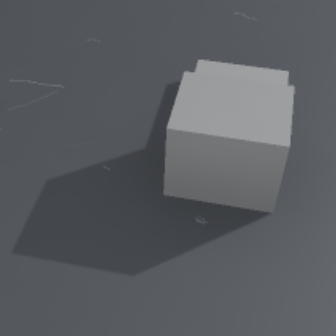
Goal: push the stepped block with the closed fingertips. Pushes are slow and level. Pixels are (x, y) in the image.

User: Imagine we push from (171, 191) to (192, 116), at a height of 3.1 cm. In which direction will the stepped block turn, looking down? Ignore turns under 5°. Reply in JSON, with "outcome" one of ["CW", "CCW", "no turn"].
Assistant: {"outcome": "CW"}
